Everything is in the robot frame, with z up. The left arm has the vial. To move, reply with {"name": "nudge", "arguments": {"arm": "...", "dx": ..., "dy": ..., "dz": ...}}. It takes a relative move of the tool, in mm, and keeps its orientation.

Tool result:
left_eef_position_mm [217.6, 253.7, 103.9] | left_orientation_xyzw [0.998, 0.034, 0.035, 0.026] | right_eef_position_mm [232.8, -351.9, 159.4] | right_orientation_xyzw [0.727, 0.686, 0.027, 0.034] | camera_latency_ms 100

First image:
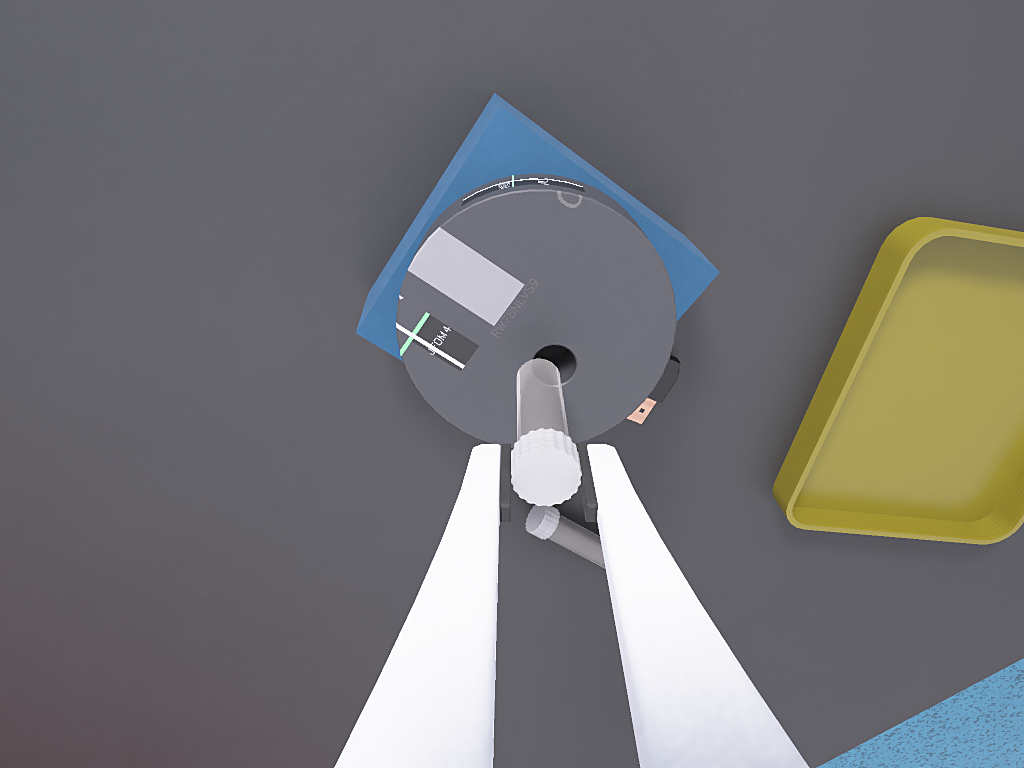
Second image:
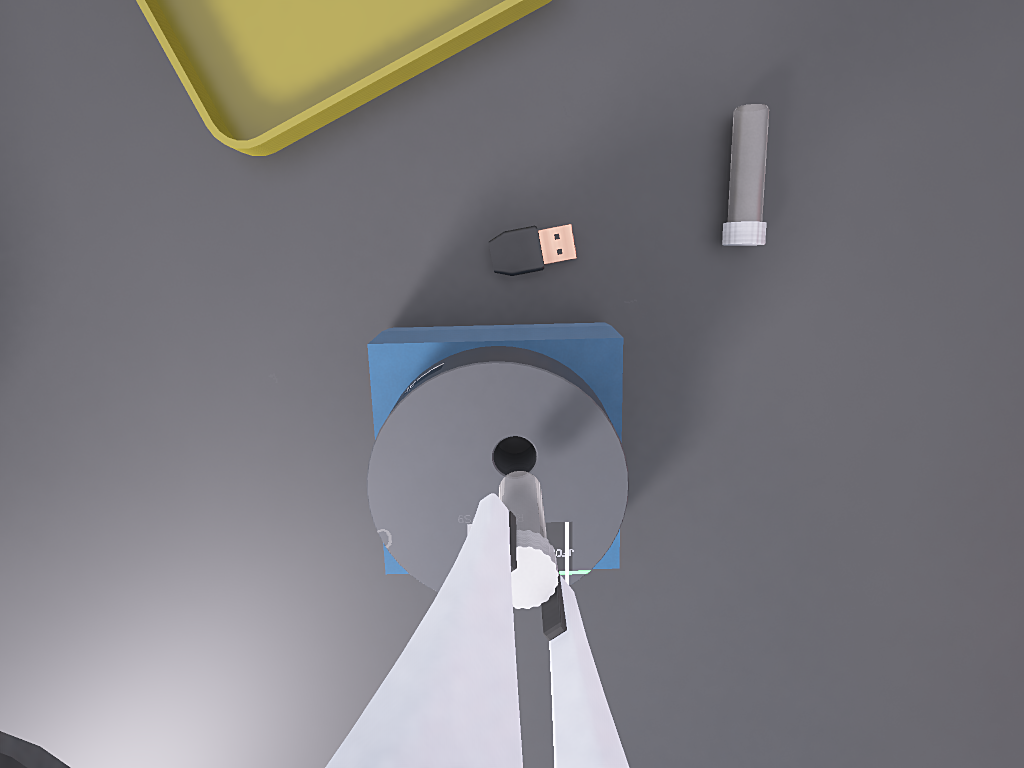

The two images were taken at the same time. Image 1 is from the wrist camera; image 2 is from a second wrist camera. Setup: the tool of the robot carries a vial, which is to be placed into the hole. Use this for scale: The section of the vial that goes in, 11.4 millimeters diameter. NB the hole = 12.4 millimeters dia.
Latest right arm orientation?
[0.727, 0.686, 0.027, 0.034]
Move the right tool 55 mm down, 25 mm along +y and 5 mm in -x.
{"name": "nudge", "arguments": {"arm": "right", "dx": -5.0, "dy": 25.0, "dz": -55.0}}
